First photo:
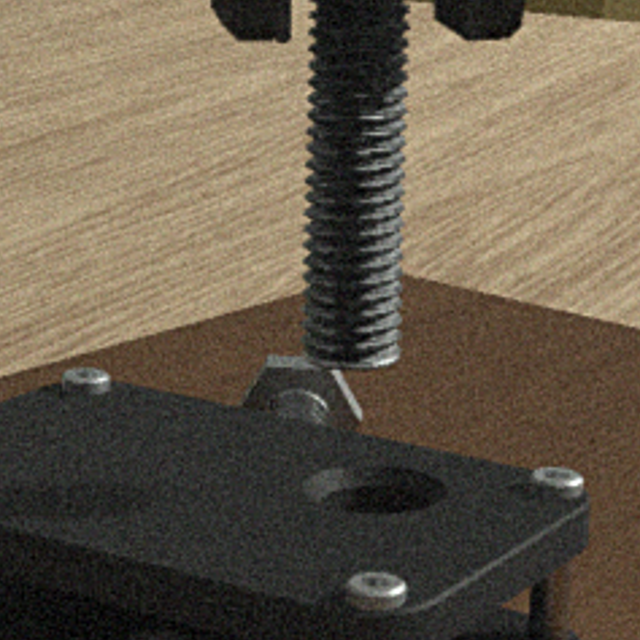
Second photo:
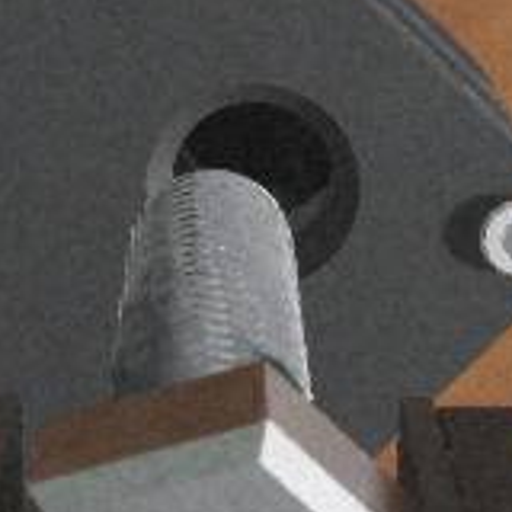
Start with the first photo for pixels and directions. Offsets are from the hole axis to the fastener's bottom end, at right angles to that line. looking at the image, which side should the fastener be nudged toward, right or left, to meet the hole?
right
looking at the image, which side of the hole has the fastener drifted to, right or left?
left
